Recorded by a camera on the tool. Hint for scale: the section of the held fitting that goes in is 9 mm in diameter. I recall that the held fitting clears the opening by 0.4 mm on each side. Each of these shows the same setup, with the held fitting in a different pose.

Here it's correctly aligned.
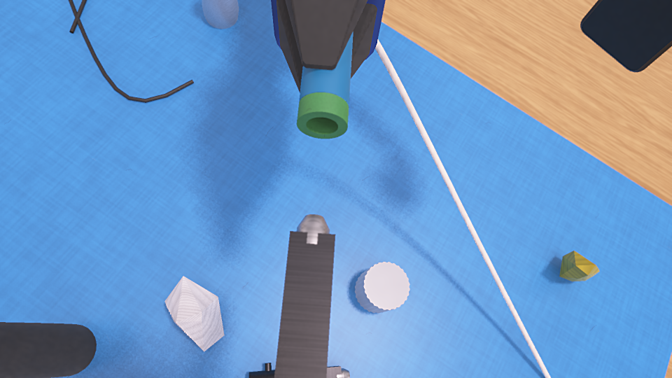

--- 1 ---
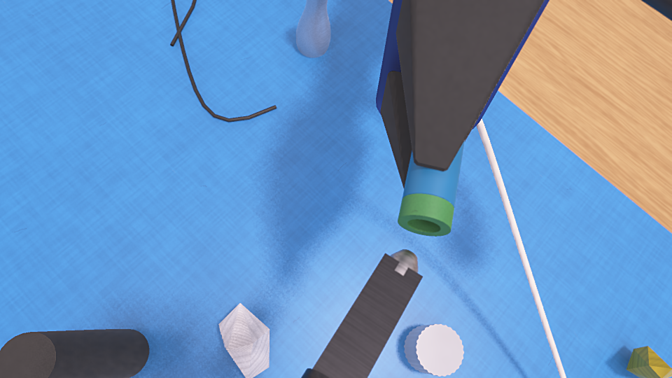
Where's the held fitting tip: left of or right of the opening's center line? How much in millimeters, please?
2.6 mm left

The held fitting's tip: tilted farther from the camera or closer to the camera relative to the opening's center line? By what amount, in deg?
14 deg farther

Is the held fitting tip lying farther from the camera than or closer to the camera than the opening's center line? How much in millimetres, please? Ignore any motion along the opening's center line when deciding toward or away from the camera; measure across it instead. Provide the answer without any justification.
1.7 mm farther

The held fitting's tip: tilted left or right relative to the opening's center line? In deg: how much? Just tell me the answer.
17 deg right

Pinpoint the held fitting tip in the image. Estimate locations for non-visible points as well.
(409, 255)

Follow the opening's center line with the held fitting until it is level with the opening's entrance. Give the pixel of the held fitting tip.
(414, 226)

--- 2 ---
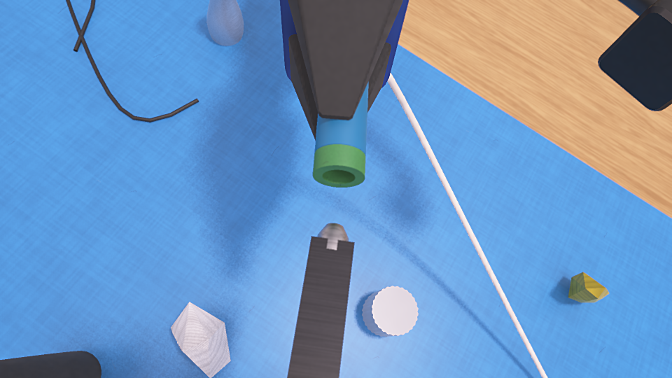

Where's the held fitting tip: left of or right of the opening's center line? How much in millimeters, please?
0.2 mm left

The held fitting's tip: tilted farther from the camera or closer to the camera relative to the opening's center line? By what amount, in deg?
7 deg farther

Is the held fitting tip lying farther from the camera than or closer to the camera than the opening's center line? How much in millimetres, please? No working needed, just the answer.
2.9 mm farther

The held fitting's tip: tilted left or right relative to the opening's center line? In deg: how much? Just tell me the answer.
4 deg right

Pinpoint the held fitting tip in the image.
(334, 227)

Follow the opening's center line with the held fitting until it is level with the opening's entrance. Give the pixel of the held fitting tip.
(337, 181)

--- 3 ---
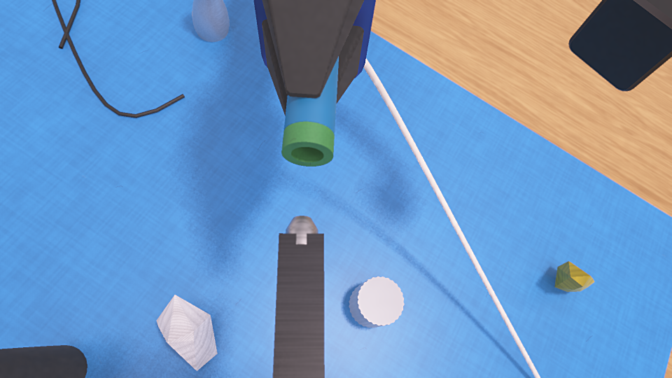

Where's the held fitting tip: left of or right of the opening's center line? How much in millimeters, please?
0.0 mm

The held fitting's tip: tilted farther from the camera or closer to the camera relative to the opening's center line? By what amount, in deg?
2 deg farther

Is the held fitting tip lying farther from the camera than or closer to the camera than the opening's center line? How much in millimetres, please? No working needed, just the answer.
0.1 mm closer

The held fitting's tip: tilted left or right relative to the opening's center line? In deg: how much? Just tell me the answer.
3 deg left

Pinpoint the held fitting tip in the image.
(302, 219)

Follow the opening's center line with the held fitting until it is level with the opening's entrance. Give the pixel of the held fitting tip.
(307, 154)
